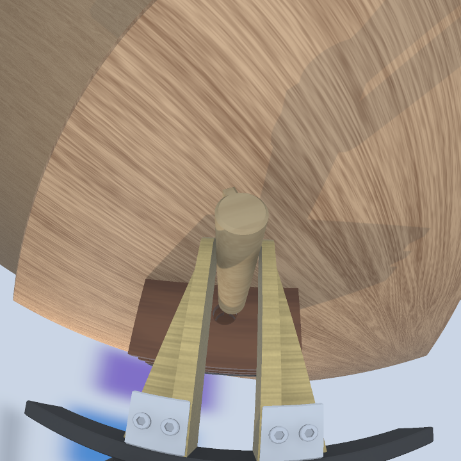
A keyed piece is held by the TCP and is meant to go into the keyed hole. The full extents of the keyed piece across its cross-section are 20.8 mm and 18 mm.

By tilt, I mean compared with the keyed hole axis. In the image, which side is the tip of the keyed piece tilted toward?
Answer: Left
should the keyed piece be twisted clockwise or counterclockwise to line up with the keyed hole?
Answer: clockwise
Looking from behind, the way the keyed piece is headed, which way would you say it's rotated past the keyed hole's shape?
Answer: Counterclockwise.
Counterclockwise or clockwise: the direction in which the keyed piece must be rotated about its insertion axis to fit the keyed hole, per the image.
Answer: clockwise
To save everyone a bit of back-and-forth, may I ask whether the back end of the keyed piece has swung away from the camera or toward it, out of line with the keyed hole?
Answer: Toward
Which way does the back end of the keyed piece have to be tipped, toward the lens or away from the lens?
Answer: Away from the lens
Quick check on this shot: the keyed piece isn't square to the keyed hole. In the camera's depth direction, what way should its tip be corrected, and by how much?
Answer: Toward the camera, 5°
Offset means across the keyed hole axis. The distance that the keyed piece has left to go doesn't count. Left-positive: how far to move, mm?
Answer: 5.3 mm
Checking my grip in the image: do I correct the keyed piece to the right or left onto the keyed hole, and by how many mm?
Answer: Left, 5.3 mm
